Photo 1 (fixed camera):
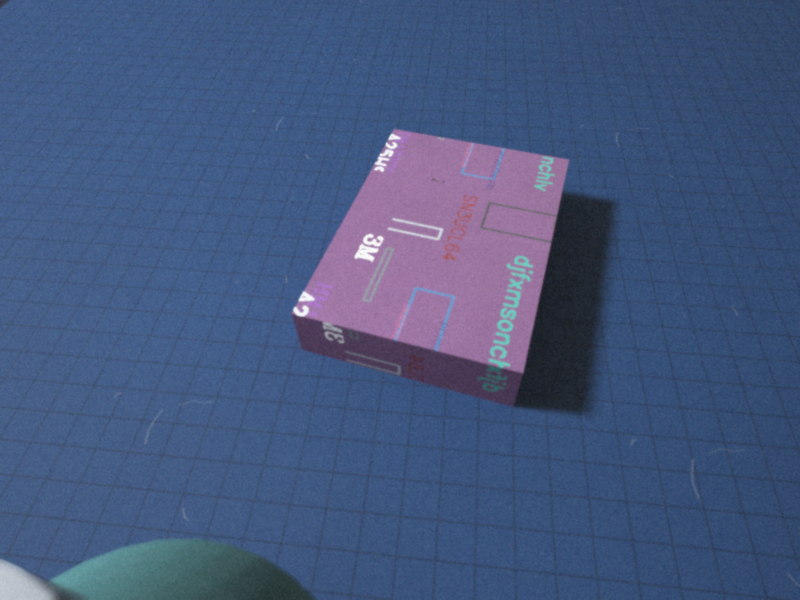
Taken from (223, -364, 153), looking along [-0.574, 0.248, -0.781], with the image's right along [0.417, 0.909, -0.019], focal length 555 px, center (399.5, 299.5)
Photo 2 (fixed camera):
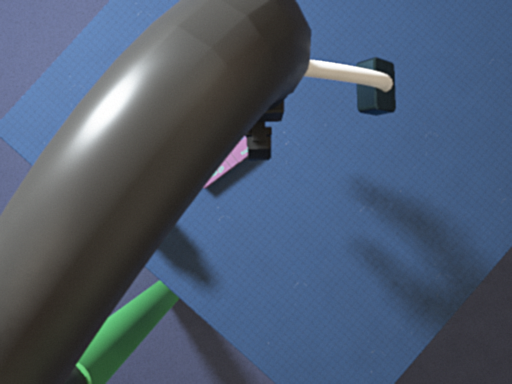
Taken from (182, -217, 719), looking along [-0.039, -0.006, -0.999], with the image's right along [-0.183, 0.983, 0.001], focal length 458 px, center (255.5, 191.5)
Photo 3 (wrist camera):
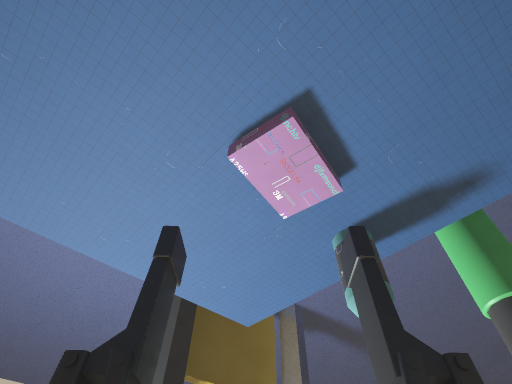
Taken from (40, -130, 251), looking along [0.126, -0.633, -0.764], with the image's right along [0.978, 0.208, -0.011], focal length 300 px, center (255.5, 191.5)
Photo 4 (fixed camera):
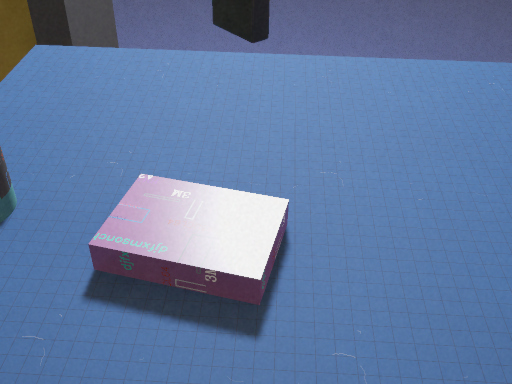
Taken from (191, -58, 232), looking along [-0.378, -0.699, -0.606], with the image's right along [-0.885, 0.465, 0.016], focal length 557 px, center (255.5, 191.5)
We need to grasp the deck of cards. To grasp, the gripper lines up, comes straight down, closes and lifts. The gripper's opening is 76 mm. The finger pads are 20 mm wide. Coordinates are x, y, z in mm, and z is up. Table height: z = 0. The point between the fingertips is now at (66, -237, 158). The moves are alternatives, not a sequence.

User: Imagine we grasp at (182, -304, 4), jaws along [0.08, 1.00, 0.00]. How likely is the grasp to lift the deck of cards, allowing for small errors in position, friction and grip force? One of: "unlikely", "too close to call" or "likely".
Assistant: unlikely

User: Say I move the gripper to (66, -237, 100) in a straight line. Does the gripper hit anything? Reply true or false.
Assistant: false

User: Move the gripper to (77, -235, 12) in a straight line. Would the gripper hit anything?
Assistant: No

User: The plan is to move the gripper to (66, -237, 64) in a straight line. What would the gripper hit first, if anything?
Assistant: Nothing
